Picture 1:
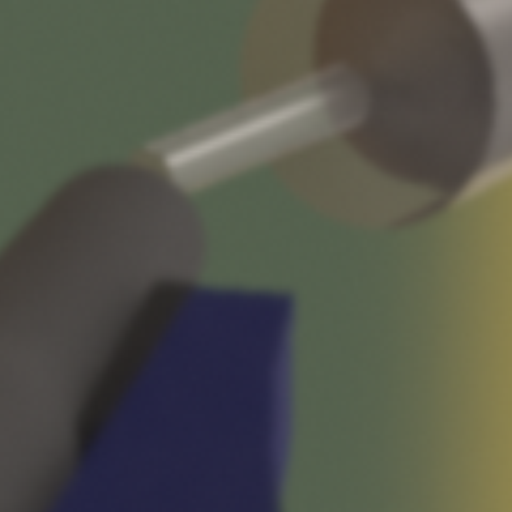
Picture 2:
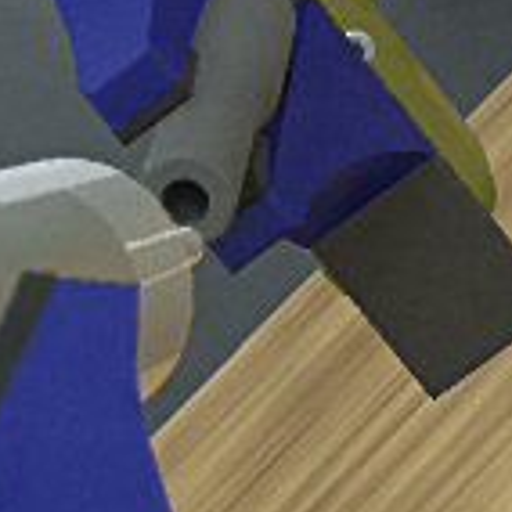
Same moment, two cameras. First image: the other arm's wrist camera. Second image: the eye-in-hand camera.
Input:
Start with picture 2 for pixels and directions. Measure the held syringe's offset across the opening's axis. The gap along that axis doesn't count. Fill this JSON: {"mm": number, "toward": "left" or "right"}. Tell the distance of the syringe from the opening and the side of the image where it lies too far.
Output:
{"mm": 1.2, "toward": "right"}
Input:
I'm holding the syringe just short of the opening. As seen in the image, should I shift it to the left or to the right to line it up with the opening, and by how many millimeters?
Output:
To the left, 1.2 mm
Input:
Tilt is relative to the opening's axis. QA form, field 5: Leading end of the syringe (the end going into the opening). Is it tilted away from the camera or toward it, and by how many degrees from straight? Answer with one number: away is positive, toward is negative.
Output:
11°
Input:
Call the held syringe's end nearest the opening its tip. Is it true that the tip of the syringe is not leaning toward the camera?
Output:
Yes
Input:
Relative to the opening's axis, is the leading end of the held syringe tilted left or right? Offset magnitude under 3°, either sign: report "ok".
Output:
right
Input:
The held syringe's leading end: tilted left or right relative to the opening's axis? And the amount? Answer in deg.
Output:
right, 17°
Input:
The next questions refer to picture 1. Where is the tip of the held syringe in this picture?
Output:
x=148, y=176
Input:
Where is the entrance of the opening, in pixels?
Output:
x=124, y=241
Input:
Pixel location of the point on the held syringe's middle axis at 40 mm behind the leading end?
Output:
x=471, y=43
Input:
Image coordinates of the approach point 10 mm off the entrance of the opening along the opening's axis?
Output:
x=169, y=184
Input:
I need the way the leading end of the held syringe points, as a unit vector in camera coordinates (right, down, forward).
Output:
[-0.34, 0.13, -0.93]
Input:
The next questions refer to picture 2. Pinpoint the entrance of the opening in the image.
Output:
x=184, y=202
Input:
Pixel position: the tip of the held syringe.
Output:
x=185, y=246
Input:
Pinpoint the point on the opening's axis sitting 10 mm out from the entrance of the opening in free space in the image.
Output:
x=170, y=247
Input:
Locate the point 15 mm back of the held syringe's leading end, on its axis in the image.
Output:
x=119, y=271
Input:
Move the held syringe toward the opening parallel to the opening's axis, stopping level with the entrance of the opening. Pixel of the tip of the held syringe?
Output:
x=197, y=205
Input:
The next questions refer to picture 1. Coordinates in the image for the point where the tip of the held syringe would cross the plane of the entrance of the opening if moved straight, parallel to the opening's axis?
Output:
x=106, y=227
